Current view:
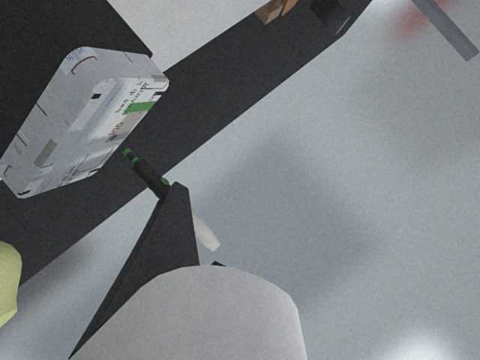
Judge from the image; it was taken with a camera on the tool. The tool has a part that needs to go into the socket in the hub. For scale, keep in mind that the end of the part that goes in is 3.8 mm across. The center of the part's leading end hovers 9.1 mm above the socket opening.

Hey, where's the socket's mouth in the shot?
(113, 137)

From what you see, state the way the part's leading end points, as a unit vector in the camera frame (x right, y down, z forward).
[-0.69, -0.72, 0.05]

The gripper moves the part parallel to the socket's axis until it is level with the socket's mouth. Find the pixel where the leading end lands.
(114, 137)

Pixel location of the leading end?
(125, 150)

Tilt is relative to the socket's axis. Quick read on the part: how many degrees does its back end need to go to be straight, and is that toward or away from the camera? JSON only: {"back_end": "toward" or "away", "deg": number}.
{"back_end": "away", "deg": 2}

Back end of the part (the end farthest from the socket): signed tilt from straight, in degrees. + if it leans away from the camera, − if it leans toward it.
-2°

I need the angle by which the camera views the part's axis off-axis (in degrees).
72°

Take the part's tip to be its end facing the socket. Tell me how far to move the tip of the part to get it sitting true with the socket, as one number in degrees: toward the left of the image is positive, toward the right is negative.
-2°

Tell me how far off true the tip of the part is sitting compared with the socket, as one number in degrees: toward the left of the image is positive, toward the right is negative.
2°
